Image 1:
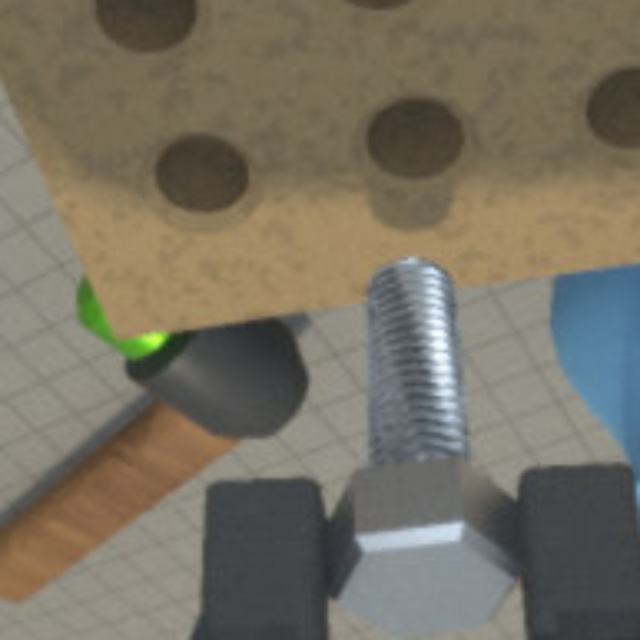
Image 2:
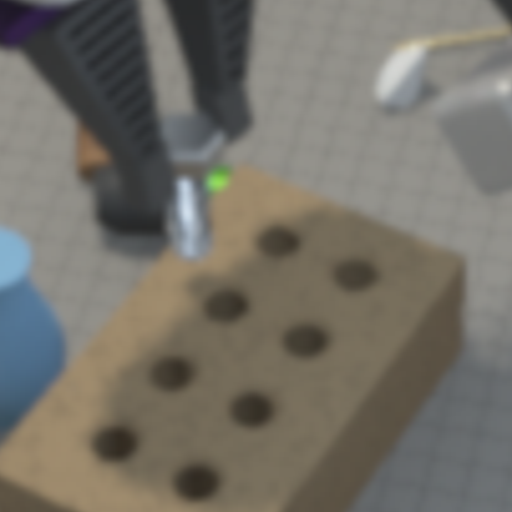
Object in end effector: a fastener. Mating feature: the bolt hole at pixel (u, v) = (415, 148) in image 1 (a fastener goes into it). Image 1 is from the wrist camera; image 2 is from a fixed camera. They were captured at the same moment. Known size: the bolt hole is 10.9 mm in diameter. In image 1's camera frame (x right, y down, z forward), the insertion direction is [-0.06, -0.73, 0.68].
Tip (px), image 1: (411, 290)
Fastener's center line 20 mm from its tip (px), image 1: (417, 426)
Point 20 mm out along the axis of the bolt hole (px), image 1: (421, 264)
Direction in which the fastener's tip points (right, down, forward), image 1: [-0.06, -0.73, 0.68]
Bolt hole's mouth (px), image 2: (225, 301)
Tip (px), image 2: (192, 246)
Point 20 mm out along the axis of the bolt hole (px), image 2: (223, 245)
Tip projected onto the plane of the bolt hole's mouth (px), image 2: (193, 278)
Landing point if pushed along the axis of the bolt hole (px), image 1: (408, 226)
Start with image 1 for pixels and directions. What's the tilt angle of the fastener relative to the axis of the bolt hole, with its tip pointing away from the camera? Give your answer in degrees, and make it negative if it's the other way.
0
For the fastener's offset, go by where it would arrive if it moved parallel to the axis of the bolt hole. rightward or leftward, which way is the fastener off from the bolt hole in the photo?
leftward
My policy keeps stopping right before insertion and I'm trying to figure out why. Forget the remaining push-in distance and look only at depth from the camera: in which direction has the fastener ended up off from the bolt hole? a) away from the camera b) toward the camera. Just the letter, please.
a
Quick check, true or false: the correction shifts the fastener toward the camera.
True
